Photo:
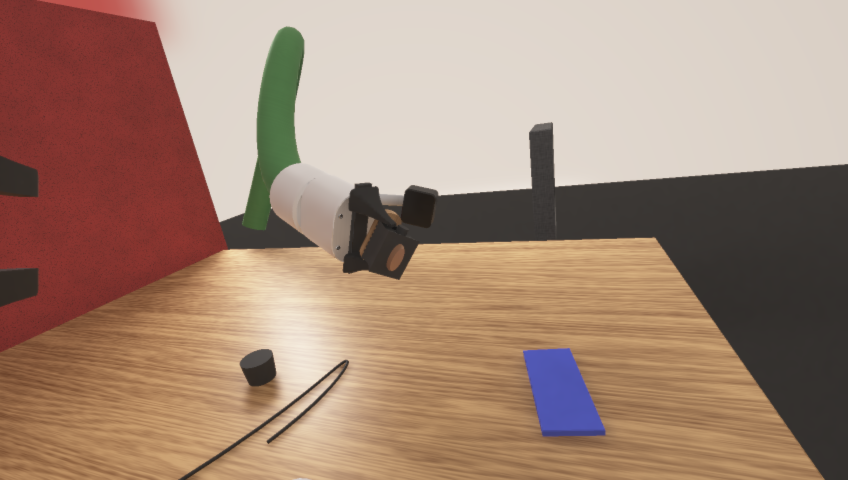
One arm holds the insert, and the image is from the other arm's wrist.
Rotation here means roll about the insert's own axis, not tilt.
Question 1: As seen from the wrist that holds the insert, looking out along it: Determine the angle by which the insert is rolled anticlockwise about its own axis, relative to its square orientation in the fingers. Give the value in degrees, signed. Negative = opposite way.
20

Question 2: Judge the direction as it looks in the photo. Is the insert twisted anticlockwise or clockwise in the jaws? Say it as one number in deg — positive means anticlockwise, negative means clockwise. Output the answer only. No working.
-20

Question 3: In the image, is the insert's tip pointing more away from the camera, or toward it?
toward

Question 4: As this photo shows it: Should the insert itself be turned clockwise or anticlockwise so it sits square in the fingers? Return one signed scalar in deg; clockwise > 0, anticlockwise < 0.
-20
